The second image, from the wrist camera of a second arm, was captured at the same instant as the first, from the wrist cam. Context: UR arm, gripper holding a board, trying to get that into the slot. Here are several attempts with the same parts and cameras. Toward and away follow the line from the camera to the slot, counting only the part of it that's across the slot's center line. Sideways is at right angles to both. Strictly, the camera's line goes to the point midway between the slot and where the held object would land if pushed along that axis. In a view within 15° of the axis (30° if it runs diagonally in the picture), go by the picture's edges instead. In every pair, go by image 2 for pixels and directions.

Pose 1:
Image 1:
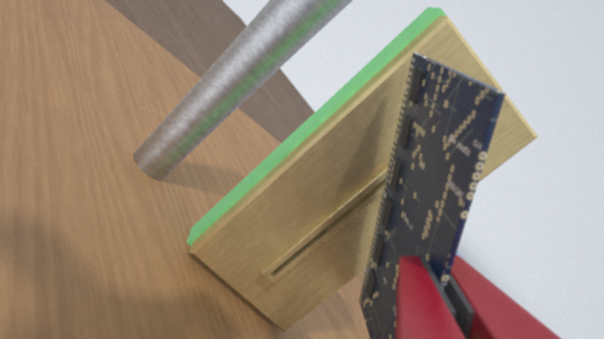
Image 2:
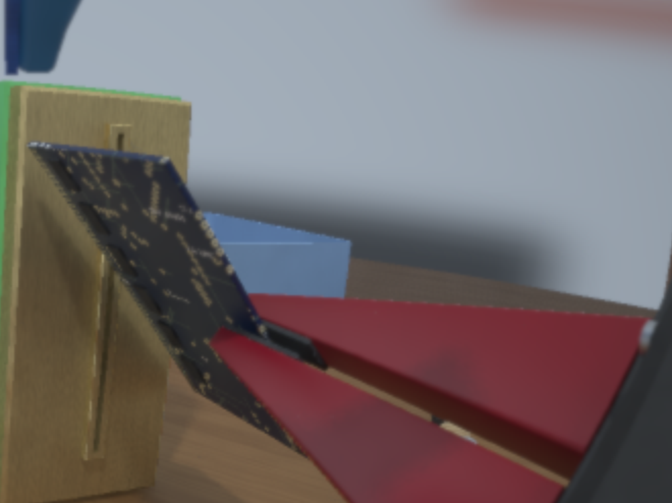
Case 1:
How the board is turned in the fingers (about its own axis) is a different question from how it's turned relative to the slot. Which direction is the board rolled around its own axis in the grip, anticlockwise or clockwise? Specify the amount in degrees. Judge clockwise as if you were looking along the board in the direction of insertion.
Clockwise, 7°
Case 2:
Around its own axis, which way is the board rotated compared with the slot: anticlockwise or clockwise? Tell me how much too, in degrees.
Anticlockwise, 40°
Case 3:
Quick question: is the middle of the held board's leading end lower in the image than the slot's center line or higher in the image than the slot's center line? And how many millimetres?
Higher, 7 mm
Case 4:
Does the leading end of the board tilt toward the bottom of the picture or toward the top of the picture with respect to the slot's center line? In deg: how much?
Up, 1°
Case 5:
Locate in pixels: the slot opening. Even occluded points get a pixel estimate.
x=109, y=300

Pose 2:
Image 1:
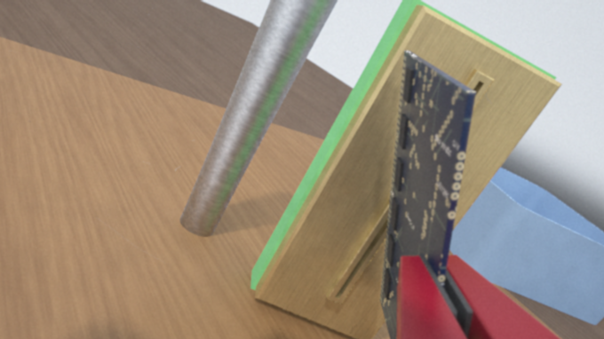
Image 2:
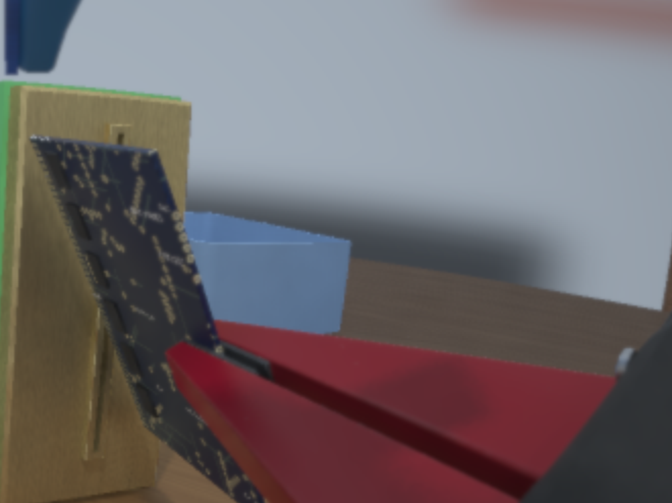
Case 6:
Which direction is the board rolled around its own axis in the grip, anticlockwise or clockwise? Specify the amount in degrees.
Clockwise, 1°
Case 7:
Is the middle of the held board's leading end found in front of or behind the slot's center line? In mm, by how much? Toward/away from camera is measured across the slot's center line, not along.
In front, 7 mm
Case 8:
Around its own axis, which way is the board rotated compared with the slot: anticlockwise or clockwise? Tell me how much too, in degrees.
Anticlockwise, 27°
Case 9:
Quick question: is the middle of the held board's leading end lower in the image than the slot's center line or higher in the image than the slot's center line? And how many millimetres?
0 mm
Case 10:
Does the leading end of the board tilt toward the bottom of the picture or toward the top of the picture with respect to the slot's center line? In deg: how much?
Up, 2°
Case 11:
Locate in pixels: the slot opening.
x=109, y=300

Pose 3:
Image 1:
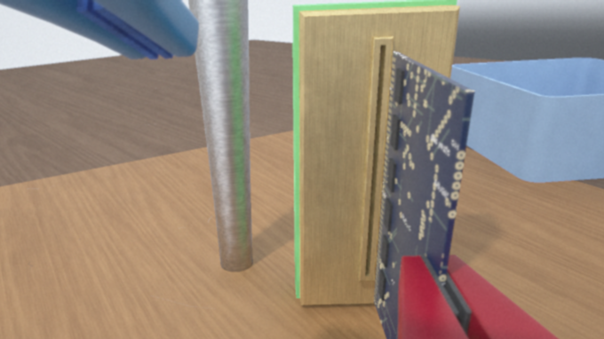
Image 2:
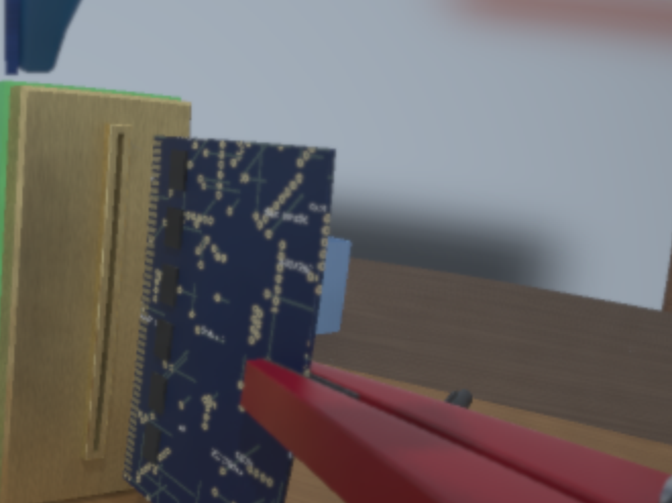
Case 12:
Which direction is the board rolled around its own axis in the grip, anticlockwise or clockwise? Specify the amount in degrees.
0°
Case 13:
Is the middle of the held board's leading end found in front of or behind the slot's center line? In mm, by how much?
0 mm
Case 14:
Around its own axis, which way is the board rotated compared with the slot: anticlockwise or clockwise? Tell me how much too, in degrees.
0°
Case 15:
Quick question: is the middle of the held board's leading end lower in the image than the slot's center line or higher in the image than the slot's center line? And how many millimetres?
0 mm
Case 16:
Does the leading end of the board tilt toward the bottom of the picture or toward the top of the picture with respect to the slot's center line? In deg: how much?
0°
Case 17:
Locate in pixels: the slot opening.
x=109, y=300

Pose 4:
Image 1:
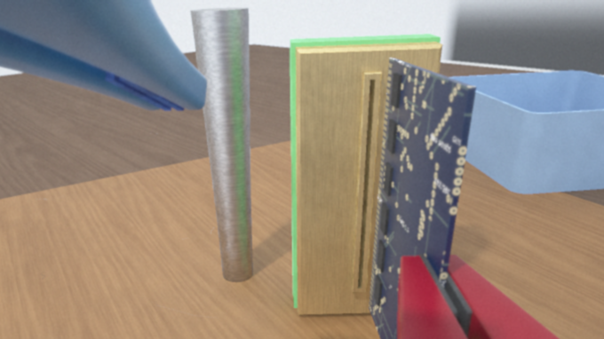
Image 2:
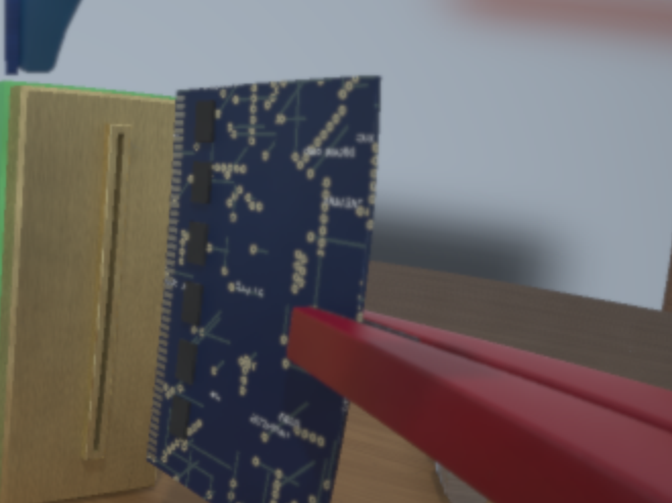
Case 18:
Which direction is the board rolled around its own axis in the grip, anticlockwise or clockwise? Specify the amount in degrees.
Clockwise, 1°
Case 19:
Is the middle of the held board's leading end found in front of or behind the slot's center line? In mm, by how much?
In front, 5 mm
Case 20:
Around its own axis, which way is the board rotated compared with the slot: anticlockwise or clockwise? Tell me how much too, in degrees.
Clockwise, 1°
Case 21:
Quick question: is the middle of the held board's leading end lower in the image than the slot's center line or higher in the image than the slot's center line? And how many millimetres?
Higher, 10 mm
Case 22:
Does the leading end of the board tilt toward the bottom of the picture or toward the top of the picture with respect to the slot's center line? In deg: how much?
Down, 3°
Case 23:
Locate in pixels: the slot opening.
x=109, y=300

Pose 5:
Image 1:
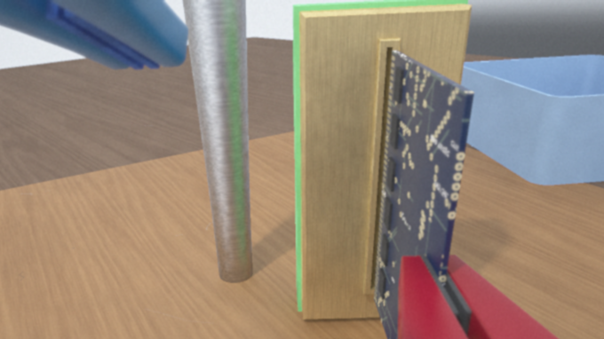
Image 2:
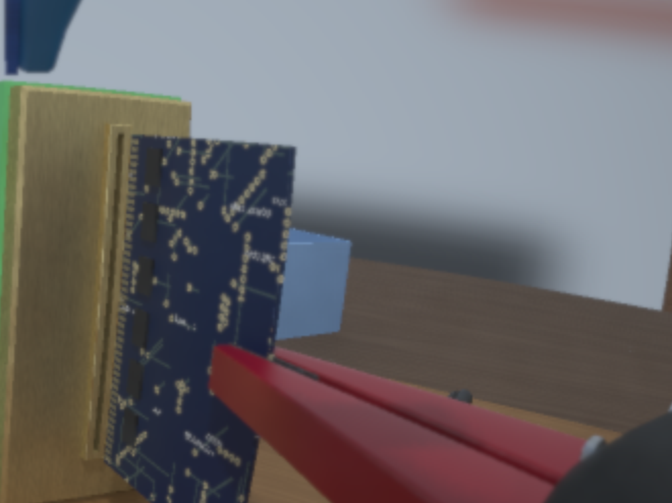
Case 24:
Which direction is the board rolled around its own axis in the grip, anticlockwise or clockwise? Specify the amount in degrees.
0°
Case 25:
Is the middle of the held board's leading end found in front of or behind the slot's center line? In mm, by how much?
0 mm
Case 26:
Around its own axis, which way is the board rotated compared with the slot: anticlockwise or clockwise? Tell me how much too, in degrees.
0°
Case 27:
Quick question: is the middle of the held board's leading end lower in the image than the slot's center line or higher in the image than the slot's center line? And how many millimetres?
0 mm
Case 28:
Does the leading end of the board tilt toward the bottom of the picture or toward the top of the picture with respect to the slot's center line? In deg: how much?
0°
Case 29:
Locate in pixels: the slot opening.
x=109, y=300

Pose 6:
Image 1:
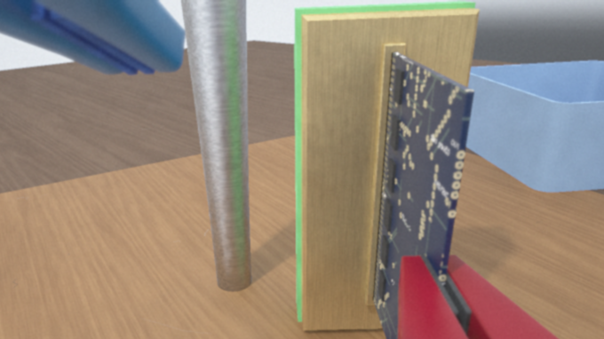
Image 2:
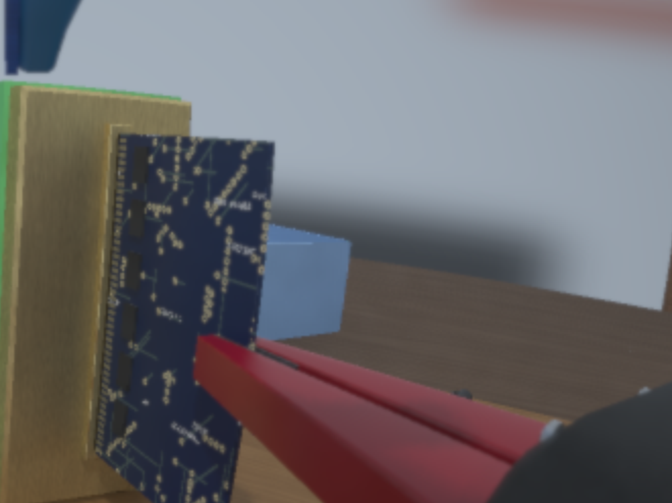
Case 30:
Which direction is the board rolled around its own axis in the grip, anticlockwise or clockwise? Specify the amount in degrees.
0°
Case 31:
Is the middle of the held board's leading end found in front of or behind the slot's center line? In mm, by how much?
0 mm
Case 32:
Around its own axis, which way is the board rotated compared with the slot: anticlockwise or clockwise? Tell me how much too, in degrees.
0°
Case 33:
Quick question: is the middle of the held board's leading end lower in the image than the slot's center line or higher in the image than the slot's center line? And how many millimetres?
0 mm
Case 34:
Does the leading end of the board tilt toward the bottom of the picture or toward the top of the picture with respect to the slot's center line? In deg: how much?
0°
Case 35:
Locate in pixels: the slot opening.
x=109, y=300
